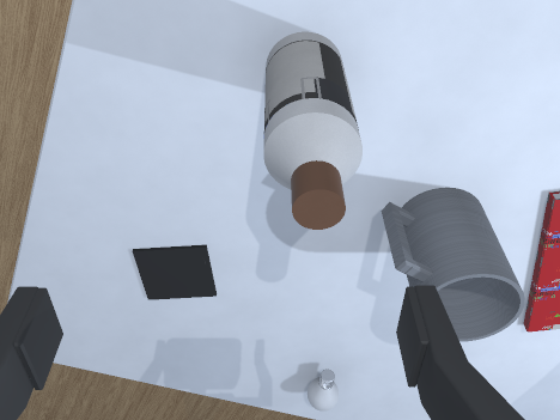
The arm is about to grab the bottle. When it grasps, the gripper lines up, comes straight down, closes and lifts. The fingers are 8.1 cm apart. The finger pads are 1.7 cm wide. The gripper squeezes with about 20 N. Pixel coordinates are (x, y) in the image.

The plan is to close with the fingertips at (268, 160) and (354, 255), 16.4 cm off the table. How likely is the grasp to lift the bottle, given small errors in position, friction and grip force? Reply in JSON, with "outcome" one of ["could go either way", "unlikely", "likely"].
{"outcome": "could go either way"}
